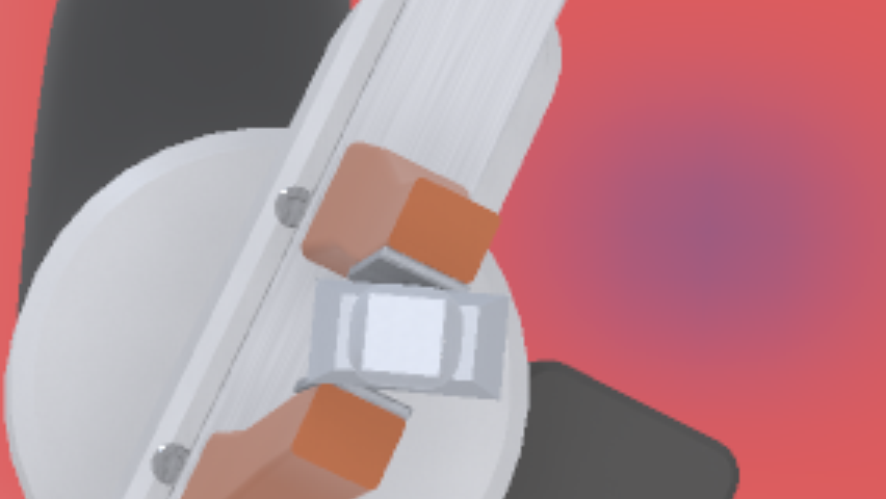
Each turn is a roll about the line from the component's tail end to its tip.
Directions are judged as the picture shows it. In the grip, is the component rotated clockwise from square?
no
